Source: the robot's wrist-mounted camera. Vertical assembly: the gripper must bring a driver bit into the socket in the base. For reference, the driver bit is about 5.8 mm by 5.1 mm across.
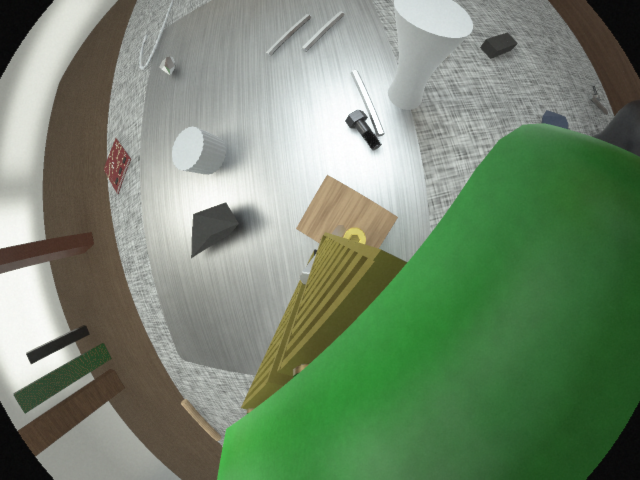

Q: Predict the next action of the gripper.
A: Swing the driver bit's back end 8° right and 13° up in the image, pivoting on its leading end. Shift the driver bit 7 mm right and 7 mm down in the image. Then push it straight in.
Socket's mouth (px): (354, 239)
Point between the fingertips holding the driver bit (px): (322, 246)
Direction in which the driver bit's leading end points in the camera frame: [0.30, -0.36, 0.89]
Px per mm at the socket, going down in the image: 1.7
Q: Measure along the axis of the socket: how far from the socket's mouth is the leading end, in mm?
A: Unclear when looking along the axis: probably 0 to 11 mm. A look from the side would help.
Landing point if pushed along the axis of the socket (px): (342, 227)
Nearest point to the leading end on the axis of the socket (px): (354, 242)
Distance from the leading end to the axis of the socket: 10 mm
